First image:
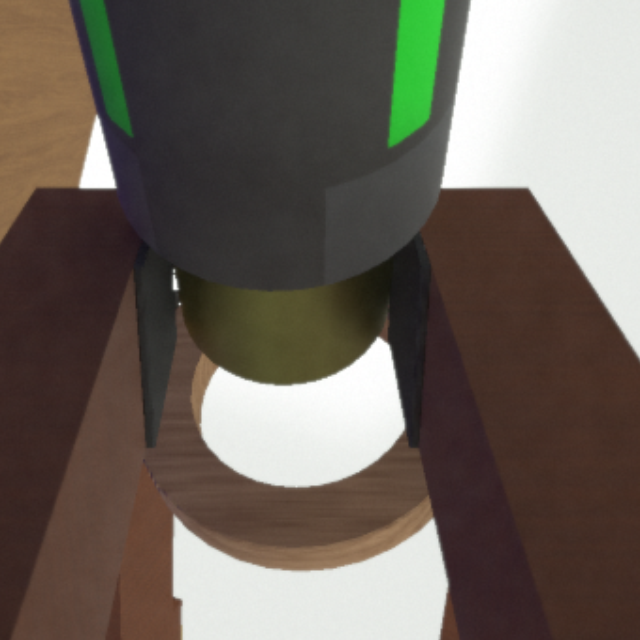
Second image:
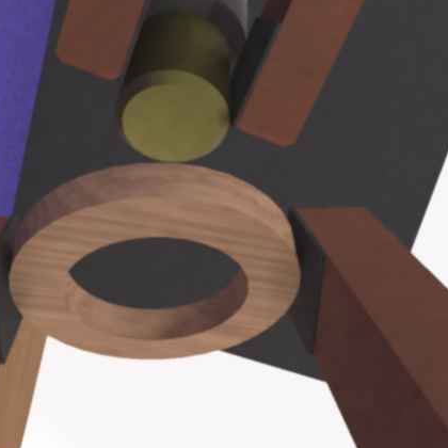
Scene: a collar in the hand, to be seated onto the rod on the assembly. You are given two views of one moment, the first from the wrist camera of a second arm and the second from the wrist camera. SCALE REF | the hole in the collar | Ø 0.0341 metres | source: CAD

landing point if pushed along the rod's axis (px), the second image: (167, 150)
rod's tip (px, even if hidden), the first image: (285, 303)
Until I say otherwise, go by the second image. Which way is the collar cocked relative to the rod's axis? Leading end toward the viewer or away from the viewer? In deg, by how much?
1 degree away
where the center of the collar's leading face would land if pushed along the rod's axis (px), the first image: (300, 259)
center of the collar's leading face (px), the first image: (302, 382)
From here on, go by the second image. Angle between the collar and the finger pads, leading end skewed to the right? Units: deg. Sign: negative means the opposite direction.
0
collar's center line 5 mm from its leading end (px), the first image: (306, 399)
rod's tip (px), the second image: (170, 126)
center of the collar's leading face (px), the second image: (154, 262)
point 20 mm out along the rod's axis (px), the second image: (162, 195)
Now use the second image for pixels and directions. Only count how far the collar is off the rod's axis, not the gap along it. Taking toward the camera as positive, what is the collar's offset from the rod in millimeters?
-6.9 mm
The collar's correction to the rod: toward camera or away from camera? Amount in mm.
Toward camera, 6.9 mm.
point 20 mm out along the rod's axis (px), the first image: (289, 385)
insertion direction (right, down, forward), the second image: [0.09, -0.81, 0.58]
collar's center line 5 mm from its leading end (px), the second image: (155, 284)
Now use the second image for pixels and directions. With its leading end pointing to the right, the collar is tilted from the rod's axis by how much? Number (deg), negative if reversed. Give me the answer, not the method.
-6
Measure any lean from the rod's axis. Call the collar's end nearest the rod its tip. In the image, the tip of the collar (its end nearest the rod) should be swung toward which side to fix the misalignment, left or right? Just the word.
right
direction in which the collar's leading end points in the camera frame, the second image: [-0.03, -0.81, 0.59]
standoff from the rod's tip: 31.1 mm
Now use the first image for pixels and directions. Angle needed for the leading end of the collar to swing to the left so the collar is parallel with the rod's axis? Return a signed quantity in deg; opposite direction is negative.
-6
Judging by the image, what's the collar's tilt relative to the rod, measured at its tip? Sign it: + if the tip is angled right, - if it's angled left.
-6°
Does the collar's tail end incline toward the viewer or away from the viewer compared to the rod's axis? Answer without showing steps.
toward
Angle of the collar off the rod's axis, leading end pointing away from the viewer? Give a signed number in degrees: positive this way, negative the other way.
3
